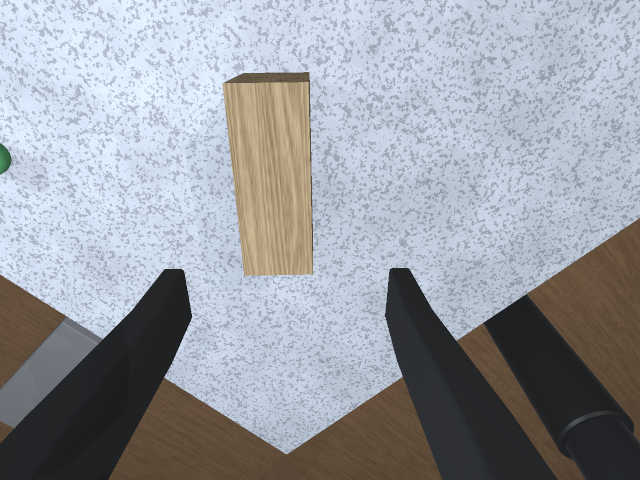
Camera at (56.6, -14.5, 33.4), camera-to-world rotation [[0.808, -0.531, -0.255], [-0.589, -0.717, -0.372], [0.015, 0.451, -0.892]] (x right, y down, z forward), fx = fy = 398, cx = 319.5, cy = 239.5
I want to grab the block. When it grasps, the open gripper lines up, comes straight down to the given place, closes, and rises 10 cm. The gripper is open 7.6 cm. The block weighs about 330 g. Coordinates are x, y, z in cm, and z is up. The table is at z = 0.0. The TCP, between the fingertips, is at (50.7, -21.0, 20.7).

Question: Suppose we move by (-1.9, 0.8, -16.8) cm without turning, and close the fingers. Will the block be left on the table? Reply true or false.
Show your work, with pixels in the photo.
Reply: Open fingertips: (224, 174) and (324, 174)
Their height above the table: 3.9 cm
Way in: clear.
The fingers overlap it by 4.0 cm from their tips.
Width at the pads: 5.0 cm
Once gripped, the pads press on it head-on.
Weight: about 330 g
Center of mass: (277, 172), 0.2 cm horizontally from the middle of where it's gripped
The pads can hold that.
Answer: false
